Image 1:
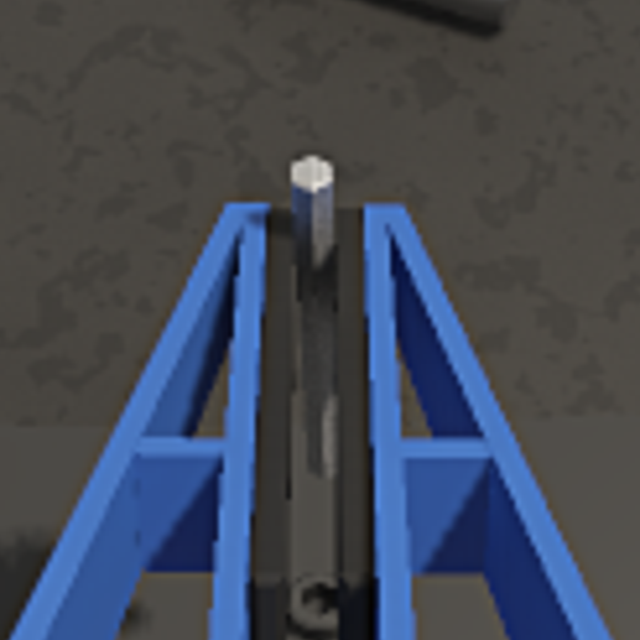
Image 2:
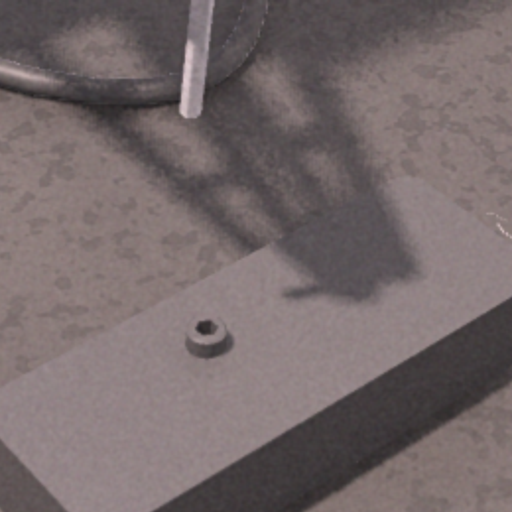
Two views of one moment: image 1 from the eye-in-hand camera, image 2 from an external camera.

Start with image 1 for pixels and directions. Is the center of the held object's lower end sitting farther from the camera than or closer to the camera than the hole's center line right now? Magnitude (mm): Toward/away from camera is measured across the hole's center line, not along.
5.5 mm closer
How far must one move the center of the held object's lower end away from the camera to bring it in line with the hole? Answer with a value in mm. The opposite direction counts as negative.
5.5
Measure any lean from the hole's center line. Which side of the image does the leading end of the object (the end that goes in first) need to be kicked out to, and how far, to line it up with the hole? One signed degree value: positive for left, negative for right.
2°
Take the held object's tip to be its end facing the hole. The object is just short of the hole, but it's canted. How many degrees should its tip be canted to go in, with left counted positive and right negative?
+2°
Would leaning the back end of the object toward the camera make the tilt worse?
No
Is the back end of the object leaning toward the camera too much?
No
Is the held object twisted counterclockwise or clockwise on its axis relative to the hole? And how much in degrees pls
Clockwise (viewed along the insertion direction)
Unclear from this view: probably between 17° clockwise and 12° counterclockwise. A closer look or another angle would help.
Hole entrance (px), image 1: (320, 599)
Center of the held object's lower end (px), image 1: (324, 464)
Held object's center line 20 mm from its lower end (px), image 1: (317, 316)
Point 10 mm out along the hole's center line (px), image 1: (320, 554)
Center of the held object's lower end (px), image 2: (190, 113)
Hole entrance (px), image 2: (206, 327)
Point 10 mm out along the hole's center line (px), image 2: (208, 280)
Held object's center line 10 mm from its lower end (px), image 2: (196, 53)
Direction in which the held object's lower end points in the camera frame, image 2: [-0.06, 0.62, 0.78]
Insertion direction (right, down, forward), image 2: [0.00, 0.64, 0.77]
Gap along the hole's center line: 37.6 mm
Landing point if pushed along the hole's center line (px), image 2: (184, 308)
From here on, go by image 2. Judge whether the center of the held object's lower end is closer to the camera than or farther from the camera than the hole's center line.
Farther
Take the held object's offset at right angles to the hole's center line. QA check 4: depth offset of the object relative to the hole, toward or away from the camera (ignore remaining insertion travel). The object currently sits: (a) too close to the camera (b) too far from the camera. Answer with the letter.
b
